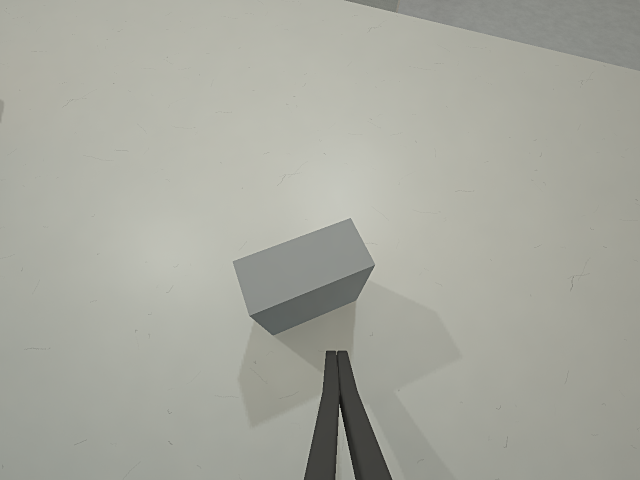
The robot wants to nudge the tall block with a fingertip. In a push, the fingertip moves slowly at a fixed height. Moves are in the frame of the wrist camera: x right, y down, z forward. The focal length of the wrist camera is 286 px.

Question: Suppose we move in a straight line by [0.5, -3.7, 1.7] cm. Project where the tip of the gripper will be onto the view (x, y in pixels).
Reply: [342, 283]

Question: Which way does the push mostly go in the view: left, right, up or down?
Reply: up

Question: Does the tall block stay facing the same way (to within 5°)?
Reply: No.

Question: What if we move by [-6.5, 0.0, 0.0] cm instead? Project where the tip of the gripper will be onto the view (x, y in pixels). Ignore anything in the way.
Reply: [213, 358]

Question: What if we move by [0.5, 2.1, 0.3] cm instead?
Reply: [346, 394]

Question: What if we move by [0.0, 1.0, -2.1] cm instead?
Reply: [339, 398]

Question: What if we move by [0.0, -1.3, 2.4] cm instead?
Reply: [334, 321]

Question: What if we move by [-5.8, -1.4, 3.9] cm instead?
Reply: [245, 313]
